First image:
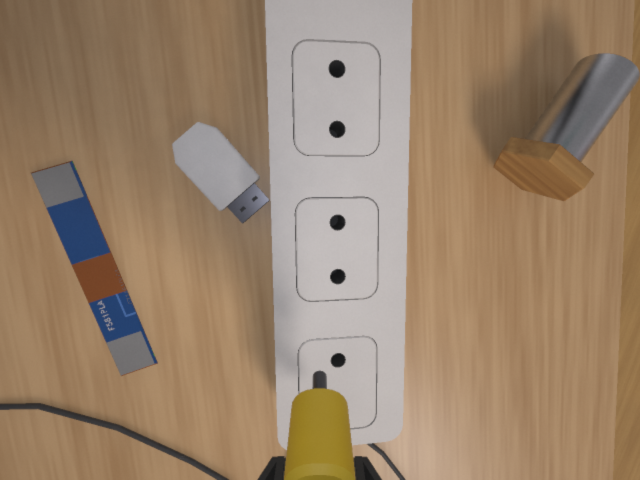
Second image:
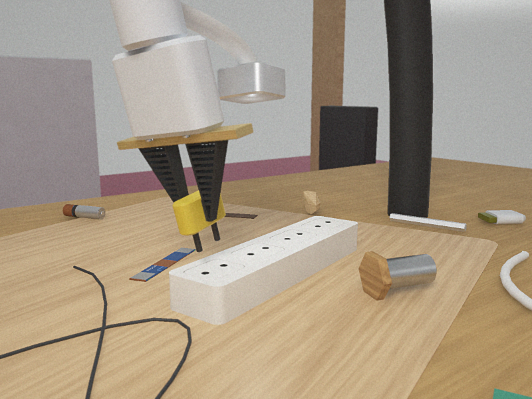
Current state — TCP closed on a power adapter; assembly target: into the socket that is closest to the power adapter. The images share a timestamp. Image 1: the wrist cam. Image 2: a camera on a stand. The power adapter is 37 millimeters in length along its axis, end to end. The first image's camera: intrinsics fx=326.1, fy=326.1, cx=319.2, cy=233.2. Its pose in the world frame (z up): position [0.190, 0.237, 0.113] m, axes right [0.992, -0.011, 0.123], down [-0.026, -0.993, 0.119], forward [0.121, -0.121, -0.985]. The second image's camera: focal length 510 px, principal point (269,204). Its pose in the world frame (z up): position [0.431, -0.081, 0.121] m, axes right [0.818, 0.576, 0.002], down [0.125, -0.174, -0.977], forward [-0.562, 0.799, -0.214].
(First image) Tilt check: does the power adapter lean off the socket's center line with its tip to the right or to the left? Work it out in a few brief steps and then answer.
Tip at (319,400)
20 mm back along its center line: (319,460)
If it were straight, that would be at (329,448)
The difference has a component of 12.4 px to the left
At about 3.92 px/mm, that's 12.4 / 3.92 = 3.2 mm
Its tail end leans asin(3.2 / 20) = 9° that way, so its tip points to the right
So: right
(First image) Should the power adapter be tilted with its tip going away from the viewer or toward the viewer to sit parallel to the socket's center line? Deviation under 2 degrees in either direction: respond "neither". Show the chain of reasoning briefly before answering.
If it were straight, the power adapter would be seen about 35° from end-on
It's seen about 44° from end-on
Its tail end leans 44 - 35 = 9° away from the viewer, so its tip points toward the viewer
So: away
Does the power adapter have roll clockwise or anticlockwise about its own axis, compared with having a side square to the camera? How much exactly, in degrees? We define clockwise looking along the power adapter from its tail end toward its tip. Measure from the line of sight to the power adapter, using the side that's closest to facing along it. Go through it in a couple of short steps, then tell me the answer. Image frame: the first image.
Across its tip, its midline runs from (313,400) to (326,400)
Square to the camera, that would run from (313,400) to (326,400)
So it's rolled about 0°
So: 0 degrees
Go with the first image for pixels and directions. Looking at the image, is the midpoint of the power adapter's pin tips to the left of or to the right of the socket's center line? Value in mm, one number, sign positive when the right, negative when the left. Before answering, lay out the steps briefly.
Tip at (319,400), socket at (338,384)
Gap along the axis ≈ 14.1 mm
Pushed straight in, it lands at (314,375)
Its miss has a component of 20.5 px to the left
Scale that way ≈ 2.77 px/mm
Offset = 20.5 / 2.77 = 7.4 mm
So: -7.4
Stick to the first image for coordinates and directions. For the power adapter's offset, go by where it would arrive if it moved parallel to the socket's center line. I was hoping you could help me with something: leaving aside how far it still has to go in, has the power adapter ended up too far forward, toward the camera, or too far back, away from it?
forward
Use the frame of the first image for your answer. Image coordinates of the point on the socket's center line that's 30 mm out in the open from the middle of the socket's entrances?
(357,447)
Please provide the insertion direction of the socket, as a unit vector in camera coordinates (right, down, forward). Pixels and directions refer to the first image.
[-0.12, -0.12, 0.99]
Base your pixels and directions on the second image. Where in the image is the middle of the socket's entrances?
(214,269)
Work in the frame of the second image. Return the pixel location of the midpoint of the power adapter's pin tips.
(208,245)
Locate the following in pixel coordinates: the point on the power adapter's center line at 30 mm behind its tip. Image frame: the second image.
(198,204)
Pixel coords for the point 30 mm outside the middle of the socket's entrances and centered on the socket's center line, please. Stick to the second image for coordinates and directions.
(213,226)
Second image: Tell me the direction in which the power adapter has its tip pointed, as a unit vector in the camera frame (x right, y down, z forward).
[0.20, 0.94, 0.28]
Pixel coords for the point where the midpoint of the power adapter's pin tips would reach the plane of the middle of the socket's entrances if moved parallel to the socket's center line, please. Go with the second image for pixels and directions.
(209,265)
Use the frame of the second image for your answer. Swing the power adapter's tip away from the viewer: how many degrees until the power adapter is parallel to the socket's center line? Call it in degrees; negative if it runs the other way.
-3
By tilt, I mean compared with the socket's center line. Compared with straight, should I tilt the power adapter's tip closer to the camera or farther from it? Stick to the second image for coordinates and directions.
Closer to the camera.
